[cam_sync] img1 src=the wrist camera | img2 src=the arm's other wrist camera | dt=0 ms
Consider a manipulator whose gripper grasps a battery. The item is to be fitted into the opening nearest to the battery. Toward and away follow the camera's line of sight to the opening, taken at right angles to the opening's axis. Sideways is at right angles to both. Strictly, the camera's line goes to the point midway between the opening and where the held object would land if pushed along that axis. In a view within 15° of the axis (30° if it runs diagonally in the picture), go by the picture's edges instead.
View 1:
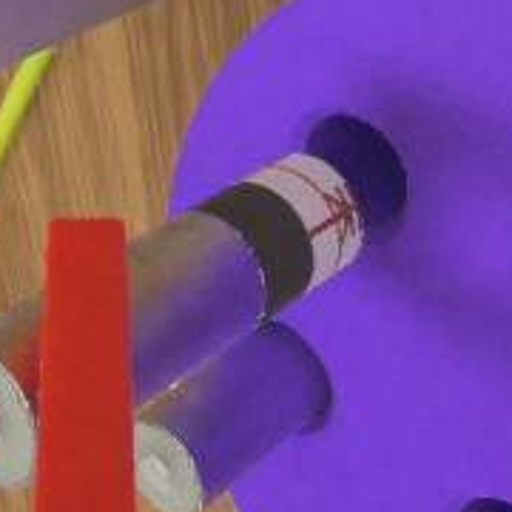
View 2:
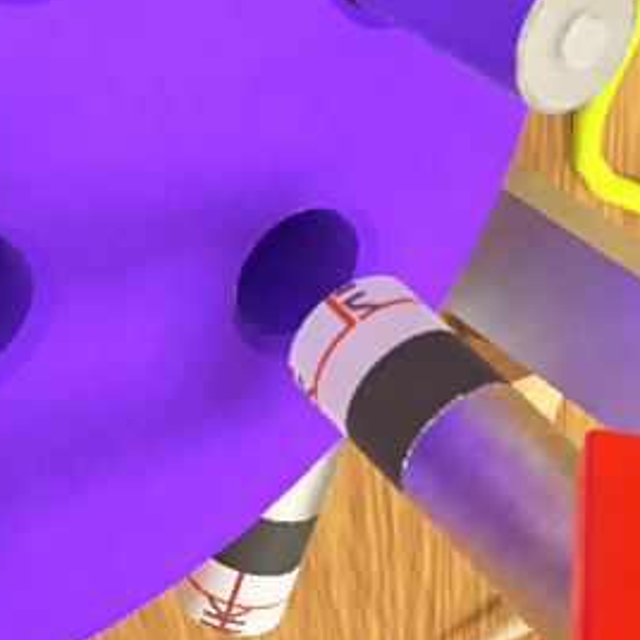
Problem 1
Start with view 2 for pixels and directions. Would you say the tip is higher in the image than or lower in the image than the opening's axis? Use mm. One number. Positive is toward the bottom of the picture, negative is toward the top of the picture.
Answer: 2.1

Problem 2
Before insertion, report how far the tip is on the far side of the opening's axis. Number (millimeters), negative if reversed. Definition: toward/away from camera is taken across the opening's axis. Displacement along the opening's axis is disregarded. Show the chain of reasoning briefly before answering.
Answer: View 2: tip at (350, 334), opening at (308, 279)
View 1: tip at (310, 212), opening at (347, 176)
Let g be the gap along the axis, d the offset away from view 2's camera, and s the offset downward in view 2
s ≈ 2.1 mm
In view 2 it looks 8.4 mm out along the axis: 0.74 g + 0.67 d = 8.4
In view 1 it looks 1.3 mm across the axis (down is positive): -0.99 d + 0.11 s = 1.3
Solving: g = 12.3 mm, d = -1.1 mm
So: -1.1
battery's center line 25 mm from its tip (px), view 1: (203, 278)
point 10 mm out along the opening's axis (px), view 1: (307, 203)
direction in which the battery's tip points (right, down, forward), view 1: [0.66, -0.29, 0.69]
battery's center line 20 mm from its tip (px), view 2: (446, 428)
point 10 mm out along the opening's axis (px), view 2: (354, 316)
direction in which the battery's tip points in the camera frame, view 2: [-0.68, -0.55, 0.49]
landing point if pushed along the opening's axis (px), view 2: (292, 288)
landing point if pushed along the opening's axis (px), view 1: (360, 179)

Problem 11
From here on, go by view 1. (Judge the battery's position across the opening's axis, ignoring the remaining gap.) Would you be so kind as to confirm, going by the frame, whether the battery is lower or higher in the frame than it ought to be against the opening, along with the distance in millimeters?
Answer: Lower, 1.4 mm

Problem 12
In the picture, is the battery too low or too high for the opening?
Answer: It's too low in the picture.
